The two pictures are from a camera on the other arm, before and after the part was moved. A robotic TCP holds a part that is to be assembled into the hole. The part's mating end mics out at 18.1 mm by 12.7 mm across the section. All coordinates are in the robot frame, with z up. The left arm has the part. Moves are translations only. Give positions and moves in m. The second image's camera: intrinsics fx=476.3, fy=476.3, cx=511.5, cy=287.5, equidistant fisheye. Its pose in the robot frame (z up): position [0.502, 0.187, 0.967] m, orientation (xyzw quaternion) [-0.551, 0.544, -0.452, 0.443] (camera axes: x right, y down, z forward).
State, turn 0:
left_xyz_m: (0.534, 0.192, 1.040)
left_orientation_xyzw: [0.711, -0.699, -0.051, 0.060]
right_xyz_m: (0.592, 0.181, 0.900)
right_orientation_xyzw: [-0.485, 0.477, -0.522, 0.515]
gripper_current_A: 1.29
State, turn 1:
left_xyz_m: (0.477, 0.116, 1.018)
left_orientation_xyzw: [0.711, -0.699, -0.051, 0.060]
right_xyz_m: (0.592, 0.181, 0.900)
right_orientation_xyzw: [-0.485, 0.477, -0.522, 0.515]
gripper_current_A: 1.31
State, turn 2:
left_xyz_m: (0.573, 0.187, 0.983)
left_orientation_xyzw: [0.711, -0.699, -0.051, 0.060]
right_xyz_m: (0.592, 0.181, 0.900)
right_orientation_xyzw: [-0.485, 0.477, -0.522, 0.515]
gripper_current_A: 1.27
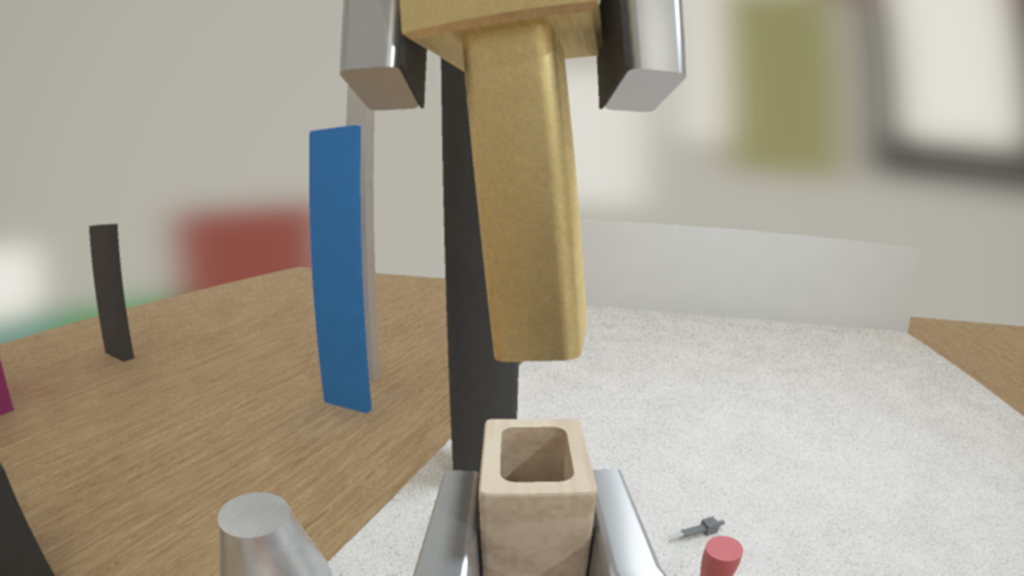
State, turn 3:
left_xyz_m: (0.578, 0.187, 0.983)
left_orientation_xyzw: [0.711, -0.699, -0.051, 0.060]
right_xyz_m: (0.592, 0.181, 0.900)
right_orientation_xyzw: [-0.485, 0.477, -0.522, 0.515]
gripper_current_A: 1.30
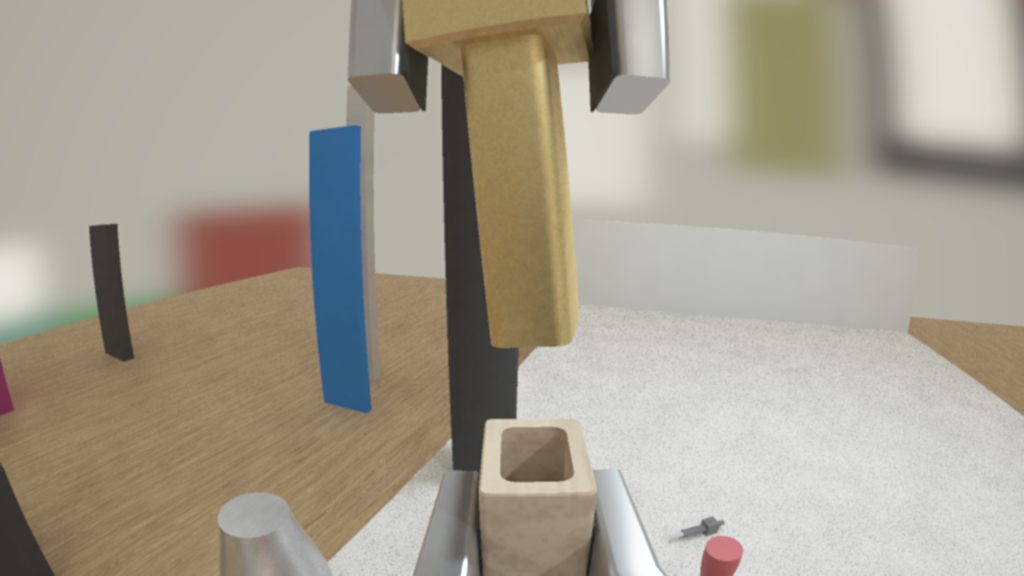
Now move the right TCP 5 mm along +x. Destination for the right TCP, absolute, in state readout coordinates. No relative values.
(0.597, 0.181, 0.900)

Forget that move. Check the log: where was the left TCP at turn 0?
(0.534, 0.192, 1.040)

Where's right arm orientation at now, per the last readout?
[-0.485, 0.477, -0.522, 0.515]
